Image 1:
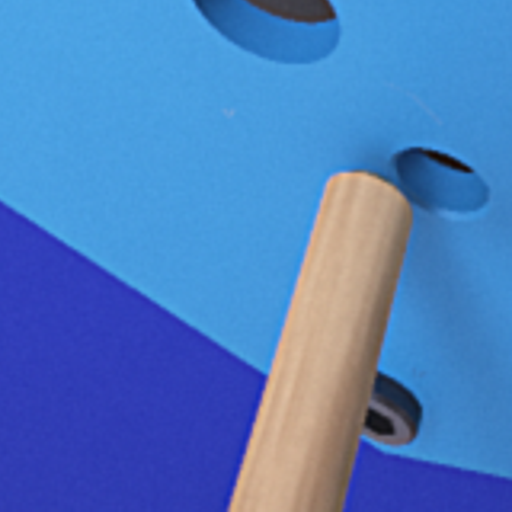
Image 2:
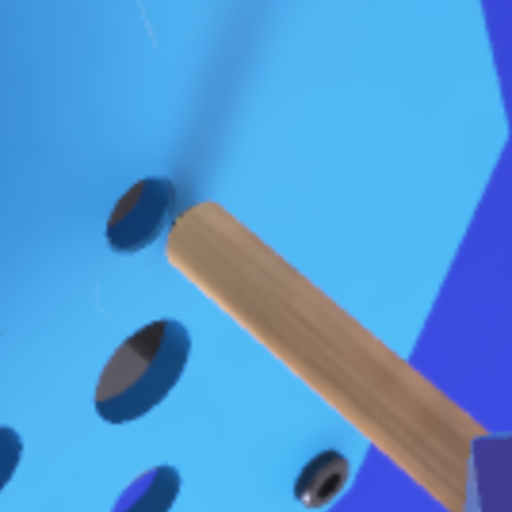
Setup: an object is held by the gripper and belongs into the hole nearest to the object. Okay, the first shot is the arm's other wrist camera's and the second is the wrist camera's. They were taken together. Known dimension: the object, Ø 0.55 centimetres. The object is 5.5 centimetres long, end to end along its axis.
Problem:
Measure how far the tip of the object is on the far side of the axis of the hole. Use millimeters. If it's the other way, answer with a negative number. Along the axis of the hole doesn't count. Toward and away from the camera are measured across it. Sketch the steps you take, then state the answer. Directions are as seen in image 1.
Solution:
Image 1: tip at (372, 191), hole at (440, 184)
Image 2: tip at (188, 228), hole at (140, 215)
Let g be the gap along the axis, d the offset away from image 1's camera, and s the offset to the right in image 1
s ≈ -3.7 mm
In image 1 it looks 1.9 mm out along the axis: 0.84 g + 0.54 d + 0.01 s = 1.9
In image 2 it looks -1.5 mm across the axis (down is positive): -1.0 d + 0.02 s = -1.5
Solving: g = 1.4 mm, d = 1.4 mm
=> 1.4

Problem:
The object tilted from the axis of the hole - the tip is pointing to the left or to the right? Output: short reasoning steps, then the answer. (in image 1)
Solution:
Tip at (372, 191)
10 mm back along its center line: (330, 347)
If it were straight, that would be at (324, 347)
The difference has a component of 5.0 px to the right
At about 18.72 px/mm, that's 5.0 / 18.72 = 0.3 mm
Its rear end leans asin(0.3 / 10) = 2° that way, so its tip points to the left
=> left

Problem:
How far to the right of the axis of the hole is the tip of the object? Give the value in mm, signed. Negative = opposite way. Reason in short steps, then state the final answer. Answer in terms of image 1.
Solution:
Tip at (372, 191), hole at (440, 184)
Gap along the axis ≈ 1.4 mm
Pushed straight in, it lands at (378, 171)
Its miss has a component of 63.4 px to the left
Scale that way ≈ 17.16 px/mm
Offset = 63.4 / 17.16 = 3.7 mm
=> -3.7

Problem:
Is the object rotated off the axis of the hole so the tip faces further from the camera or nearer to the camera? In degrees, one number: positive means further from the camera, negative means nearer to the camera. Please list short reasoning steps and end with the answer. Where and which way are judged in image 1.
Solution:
If it were straight, the object would be seen about 59° from end-on
It's seen about 57° from end-on
Its rear end leans 59 - 57 = 2° nearer to the camera, so its tip points further from the camera
=> 2

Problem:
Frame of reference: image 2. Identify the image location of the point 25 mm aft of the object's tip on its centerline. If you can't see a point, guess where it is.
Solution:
(419, 428)

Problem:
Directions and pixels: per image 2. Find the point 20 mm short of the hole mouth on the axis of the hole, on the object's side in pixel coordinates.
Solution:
(330, 368)

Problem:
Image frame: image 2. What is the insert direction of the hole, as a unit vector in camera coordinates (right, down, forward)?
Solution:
[-0.62, -0.61, 0.49]

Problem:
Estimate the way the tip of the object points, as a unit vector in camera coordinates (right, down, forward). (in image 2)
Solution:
[-0.59, -0.63, 0.50]

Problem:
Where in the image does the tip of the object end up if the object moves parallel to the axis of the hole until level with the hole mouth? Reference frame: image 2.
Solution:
(176, 218)

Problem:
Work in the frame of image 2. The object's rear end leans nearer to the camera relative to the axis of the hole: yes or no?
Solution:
yes

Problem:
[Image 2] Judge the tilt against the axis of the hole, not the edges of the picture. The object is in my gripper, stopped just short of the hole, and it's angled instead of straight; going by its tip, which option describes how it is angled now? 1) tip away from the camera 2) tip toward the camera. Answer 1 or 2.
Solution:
1
